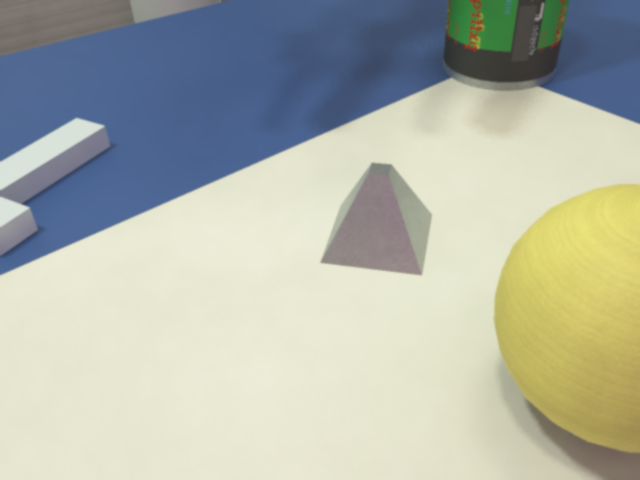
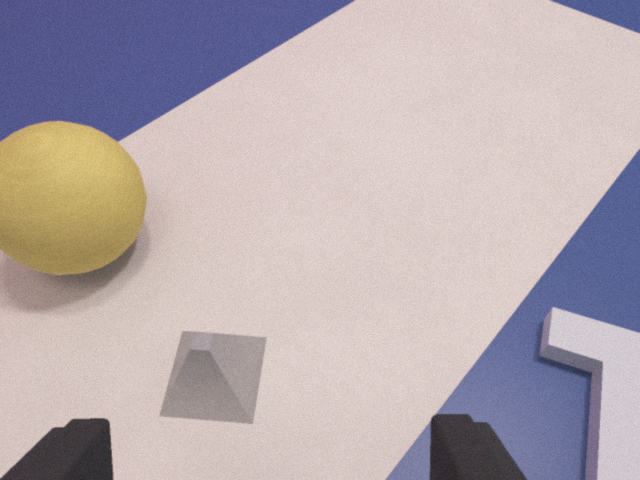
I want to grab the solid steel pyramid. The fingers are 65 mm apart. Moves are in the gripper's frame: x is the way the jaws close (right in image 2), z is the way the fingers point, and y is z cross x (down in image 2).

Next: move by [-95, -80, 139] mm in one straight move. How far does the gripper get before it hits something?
About 149 mm

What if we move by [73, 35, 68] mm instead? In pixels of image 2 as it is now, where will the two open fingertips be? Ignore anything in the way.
[408, 453] and [596, 451]

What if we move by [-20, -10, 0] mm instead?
[12, 432] and [331, 429]

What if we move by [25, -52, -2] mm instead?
[226, 228] and [568, 225]

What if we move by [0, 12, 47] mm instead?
[177, 423] and [395, 421]

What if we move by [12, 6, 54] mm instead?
[221, 392] and [429, 390]

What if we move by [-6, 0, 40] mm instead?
[148, 394] and [377, 391]
